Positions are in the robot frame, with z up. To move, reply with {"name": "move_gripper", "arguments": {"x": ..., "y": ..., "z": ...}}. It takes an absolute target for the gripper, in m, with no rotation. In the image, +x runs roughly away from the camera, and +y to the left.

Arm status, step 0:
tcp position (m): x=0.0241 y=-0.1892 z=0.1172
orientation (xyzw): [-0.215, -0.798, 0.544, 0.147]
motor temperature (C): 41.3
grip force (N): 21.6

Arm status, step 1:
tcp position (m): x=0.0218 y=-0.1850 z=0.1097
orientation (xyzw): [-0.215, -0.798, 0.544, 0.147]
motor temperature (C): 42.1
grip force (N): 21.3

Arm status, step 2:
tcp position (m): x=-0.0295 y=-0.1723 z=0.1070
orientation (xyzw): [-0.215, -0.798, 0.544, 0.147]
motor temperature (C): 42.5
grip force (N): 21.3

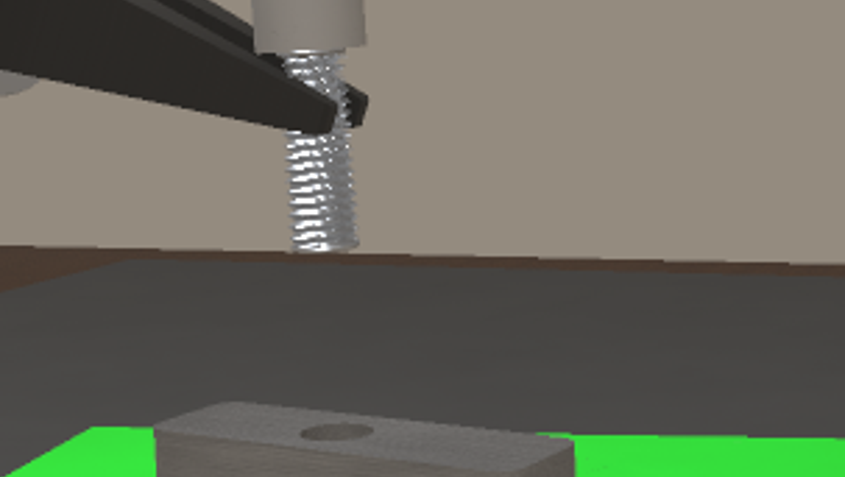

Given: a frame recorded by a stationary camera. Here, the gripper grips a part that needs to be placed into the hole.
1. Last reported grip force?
21.3 N
